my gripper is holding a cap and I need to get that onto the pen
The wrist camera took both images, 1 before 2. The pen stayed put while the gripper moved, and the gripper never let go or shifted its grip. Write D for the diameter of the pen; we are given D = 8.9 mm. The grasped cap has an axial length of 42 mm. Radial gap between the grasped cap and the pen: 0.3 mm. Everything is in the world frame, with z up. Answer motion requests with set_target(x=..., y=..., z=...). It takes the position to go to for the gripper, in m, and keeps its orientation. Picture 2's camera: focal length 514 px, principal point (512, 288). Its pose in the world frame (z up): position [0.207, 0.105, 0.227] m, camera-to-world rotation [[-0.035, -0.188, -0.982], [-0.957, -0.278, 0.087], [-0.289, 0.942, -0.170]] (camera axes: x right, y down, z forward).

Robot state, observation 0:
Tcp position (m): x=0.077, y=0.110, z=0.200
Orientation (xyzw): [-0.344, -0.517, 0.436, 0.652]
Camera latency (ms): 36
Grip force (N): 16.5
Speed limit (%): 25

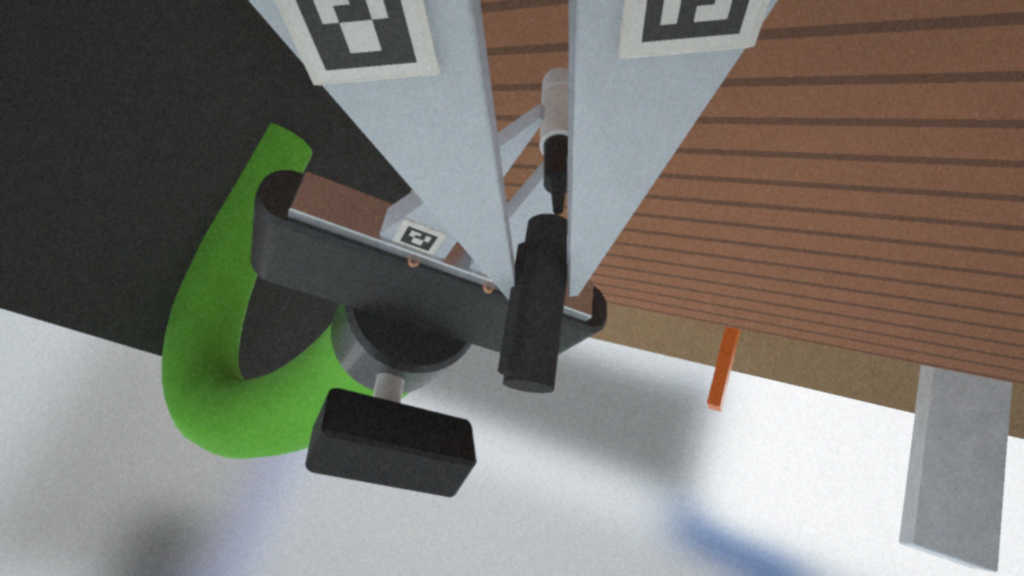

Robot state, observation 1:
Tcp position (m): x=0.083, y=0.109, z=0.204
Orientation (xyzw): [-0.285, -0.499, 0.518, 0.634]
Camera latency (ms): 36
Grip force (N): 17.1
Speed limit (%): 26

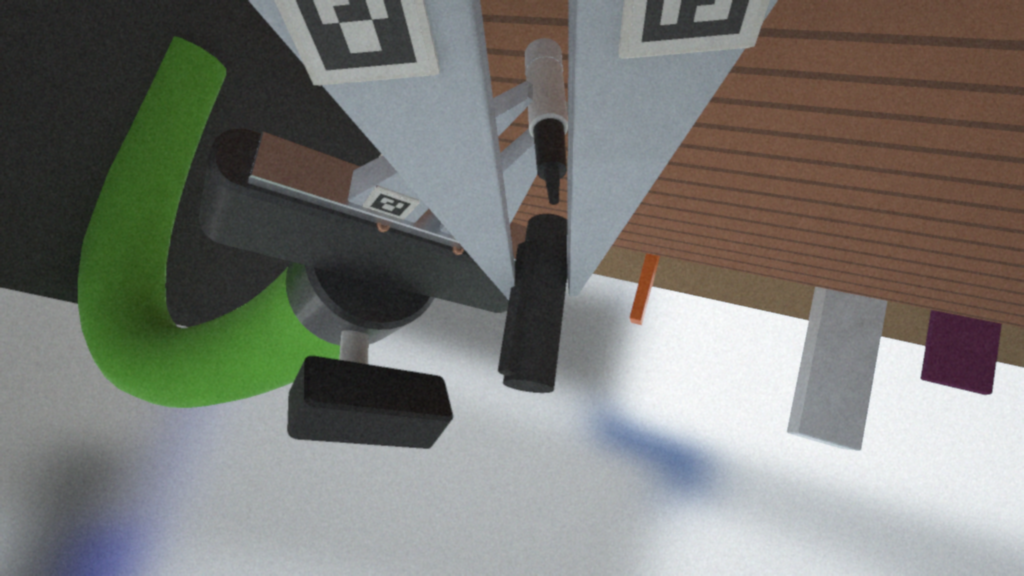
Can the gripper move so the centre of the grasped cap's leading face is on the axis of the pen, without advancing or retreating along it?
set_target(x=0.083, y=0.108, z=0.204)
